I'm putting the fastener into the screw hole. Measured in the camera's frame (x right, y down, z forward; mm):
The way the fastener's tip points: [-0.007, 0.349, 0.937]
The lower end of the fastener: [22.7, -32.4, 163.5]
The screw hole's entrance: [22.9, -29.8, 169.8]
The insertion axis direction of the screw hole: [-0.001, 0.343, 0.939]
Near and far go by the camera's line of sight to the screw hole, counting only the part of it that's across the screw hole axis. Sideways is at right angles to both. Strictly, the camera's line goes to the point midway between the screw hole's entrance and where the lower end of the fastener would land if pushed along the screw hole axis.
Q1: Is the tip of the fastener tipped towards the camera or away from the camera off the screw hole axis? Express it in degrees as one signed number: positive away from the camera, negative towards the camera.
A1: 0
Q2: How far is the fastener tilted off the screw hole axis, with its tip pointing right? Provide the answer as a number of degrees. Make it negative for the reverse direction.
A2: 0
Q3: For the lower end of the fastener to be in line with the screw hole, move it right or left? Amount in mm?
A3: right, 0.3 mm
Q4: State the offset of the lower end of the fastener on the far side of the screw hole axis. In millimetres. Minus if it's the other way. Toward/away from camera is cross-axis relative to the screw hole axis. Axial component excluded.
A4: +0.3
